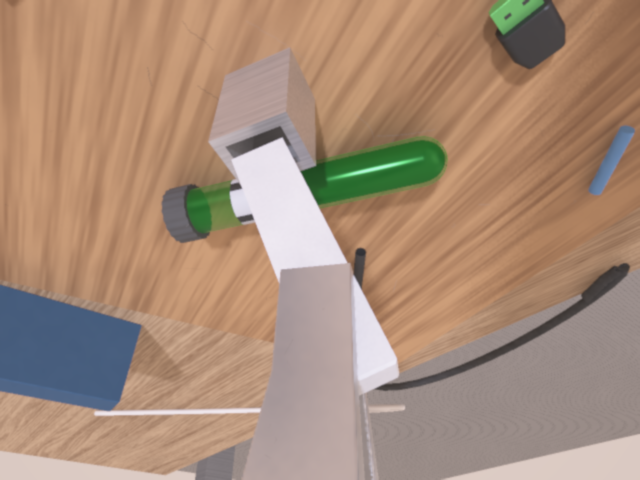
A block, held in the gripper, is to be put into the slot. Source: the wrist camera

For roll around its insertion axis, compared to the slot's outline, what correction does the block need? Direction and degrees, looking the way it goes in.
Counterclockwise 10°
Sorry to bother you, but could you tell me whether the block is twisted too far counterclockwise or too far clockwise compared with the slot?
Clockwise
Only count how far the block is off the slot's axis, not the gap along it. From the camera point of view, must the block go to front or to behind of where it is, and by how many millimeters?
To behind, 5.4 mm
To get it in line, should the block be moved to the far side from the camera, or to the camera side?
To the far side from the camera, 5.4 mm.
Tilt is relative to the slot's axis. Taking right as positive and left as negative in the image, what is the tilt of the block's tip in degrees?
-21°
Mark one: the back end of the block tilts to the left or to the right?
right
